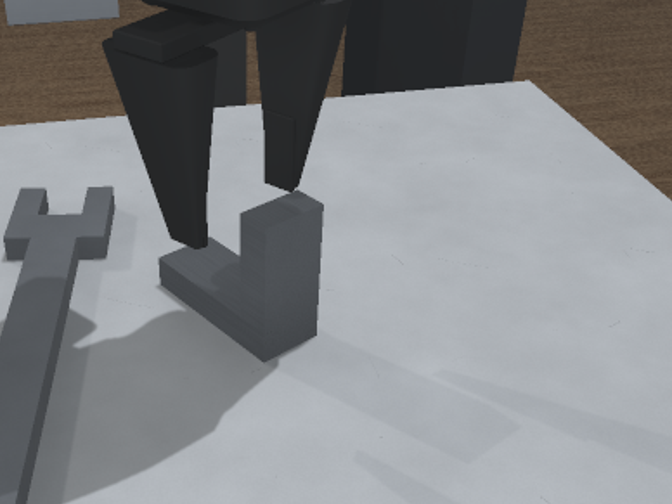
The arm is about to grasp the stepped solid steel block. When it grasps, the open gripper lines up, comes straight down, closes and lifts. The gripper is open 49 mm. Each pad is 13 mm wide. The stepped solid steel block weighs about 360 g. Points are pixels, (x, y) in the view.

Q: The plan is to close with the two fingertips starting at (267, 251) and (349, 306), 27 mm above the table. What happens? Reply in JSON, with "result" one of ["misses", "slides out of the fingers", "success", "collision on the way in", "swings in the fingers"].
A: {"result": "success"}
